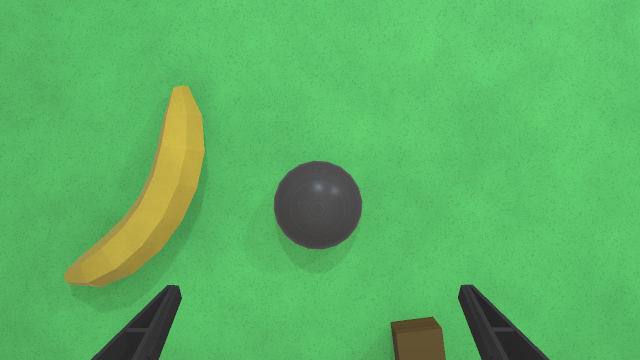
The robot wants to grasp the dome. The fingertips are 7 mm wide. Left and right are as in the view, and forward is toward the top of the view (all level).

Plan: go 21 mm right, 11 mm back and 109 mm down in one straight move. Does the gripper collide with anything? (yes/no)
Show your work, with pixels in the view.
Path of the gripper's tip: (319, 291) to (351, 258)
Height above the table: 117 mm to 8 mm
Nothing is in the way.
Answer: no
